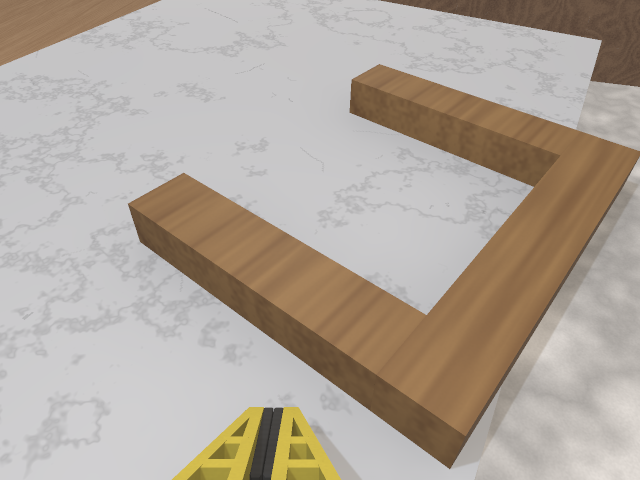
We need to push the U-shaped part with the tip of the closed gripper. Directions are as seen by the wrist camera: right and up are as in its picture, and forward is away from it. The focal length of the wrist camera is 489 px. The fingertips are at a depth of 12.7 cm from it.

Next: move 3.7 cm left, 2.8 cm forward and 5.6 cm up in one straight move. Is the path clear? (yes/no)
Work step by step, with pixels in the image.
Path of the gripper's tip: (273, 418) to (165, 211)
Height above the table: 1.1 cm to 3.1 cm
Nothing is in the way.
Answer: yes

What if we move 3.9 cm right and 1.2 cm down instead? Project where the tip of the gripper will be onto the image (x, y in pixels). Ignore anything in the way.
(423, 464)

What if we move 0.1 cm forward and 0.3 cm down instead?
(272, 428)

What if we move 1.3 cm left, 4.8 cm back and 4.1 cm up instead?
(164, 271)

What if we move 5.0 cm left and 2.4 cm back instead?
(27, 460)
